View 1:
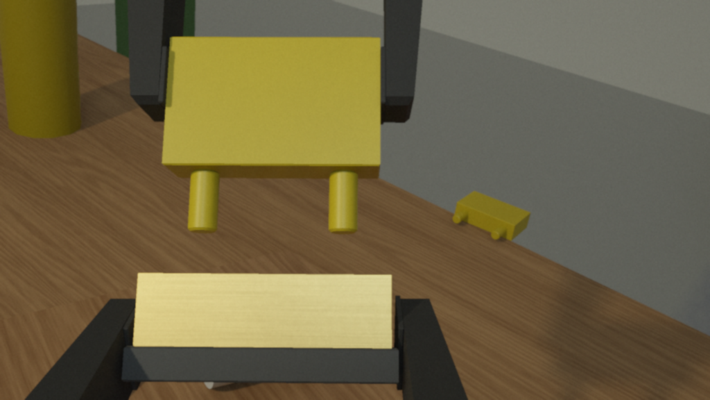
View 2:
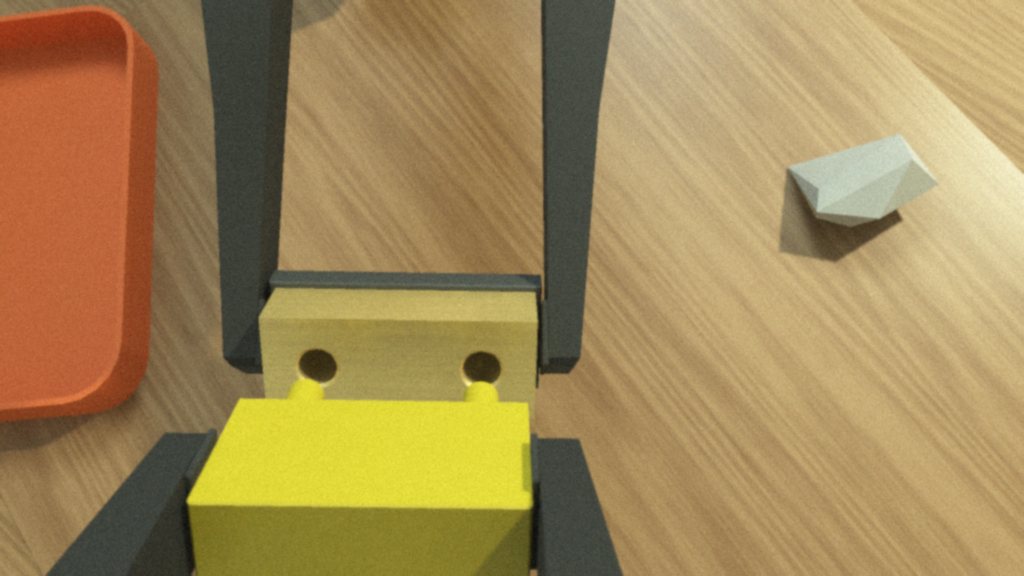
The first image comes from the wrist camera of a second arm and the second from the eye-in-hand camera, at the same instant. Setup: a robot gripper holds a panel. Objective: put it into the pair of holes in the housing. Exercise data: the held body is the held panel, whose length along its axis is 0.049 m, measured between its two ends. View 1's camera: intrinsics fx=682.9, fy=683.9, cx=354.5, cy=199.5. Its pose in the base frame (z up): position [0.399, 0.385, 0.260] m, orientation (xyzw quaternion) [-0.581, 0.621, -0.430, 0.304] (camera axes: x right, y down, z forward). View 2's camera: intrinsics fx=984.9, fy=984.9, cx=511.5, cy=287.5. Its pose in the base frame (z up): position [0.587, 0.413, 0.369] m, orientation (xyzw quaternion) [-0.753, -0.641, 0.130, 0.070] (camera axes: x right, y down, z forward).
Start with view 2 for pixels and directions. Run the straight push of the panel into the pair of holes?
Yes. It's lined up and straight, so guide it straight in.
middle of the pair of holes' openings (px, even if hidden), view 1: (271, 278)
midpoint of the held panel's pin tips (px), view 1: (272, 232)
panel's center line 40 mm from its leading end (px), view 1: (277, 79)
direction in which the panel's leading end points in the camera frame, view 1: [-0.01, 0.98, -0.20]
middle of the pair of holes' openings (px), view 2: (399, 369)
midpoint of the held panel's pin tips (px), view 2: (394, 394)
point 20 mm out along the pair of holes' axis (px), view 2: (389, 415)
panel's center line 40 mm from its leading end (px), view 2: (368, 510)
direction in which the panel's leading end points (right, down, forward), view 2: [-0.01, -0.38, 0.93]
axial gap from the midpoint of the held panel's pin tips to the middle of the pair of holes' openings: 11.5 mm
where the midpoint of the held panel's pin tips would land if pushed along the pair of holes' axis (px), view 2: (399, 369)
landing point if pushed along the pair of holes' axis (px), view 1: (271, 278)
